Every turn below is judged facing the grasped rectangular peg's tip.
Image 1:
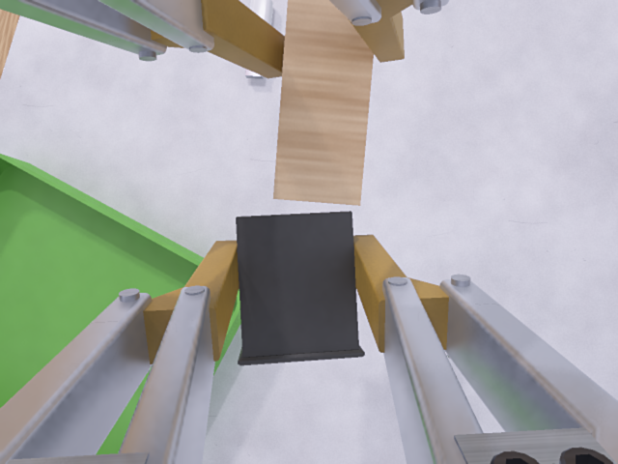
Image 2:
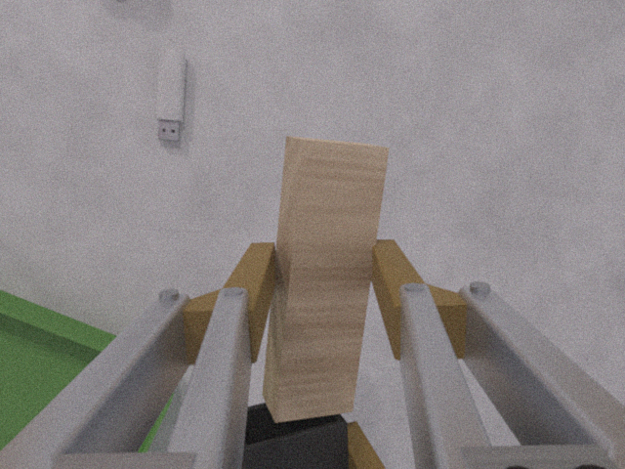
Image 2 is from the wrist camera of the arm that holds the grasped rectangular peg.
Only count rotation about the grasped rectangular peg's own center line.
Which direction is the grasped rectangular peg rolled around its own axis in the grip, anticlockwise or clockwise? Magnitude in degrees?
22° clockwise
